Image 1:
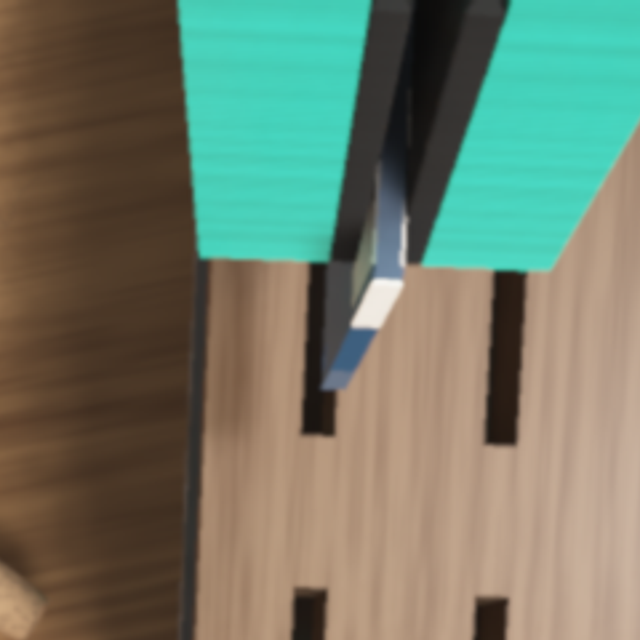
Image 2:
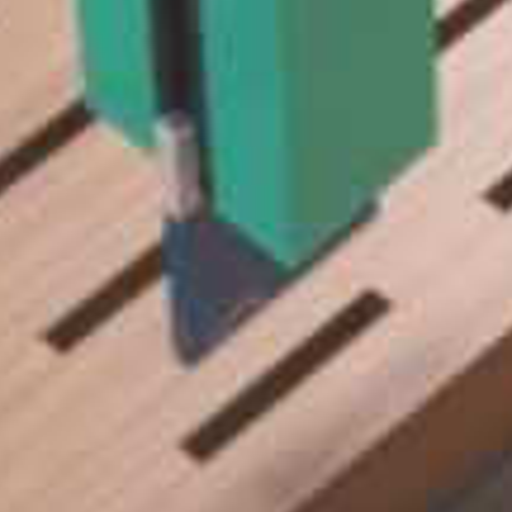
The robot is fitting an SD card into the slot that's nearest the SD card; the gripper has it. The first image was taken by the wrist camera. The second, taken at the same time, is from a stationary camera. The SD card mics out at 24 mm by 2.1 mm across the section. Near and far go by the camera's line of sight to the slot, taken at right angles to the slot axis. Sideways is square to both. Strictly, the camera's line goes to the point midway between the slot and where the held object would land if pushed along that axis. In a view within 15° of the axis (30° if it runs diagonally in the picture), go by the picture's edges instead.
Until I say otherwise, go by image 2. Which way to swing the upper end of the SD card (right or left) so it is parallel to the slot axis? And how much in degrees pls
0 deg

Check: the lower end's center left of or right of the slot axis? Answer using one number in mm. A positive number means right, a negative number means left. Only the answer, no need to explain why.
-0.6

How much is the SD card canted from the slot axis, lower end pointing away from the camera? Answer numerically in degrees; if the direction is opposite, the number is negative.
1
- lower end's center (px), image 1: (339, 251)
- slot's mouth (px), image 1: (324, 304)
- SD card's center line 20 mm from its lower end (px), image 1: (371, 165)
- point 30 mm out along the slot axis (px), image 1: (368, 197)
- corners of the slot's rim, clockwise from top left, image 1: (312, 168), (348, 171), (335, 437), (300, 435)
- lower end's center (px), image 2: (276, 287)
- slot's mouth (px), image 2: (287, 374)
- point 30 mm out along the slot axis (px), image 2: (277, 160)
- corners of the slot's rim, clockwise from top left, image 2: (175, 445), (370, 285), (397, 305), (201, 466)
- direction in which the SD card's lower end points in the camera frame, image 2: [0.03, 0.73, 0.69]
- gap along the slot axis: 13.5 mm
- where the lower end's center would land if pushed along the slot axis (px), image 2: (281, 381)
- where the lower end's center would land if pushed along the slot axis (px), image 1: (322, 293)
